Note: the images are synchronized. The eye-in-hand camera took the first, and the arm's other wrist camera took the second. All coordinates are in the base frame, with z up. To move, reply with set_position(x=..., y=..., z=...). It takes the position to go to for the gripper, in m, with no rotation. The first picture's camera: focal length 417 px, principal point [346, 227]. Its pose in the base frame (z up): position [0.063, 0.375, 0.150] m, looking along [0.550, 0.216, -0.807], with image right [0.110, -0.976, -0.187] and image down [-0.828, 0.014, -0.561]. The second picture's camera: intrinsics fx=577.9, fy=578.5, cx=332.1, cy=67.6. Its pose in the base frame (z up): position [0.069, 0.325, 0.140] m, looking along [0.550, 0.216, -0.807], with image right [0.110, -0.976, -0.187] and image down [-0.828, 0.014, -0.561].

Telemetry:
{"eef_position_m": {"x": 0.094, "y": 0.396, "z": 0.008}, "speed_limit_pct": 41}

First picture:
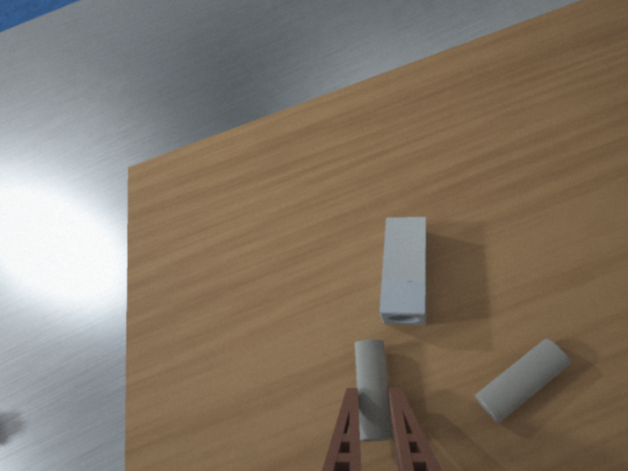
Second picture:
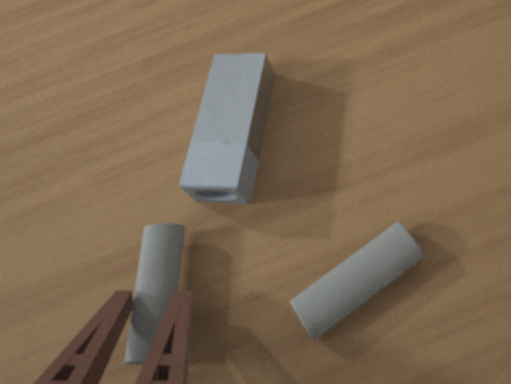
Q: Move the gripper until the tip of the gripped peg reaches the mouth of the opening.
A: set_position(x=0.103, y=0.384, z=0.008)
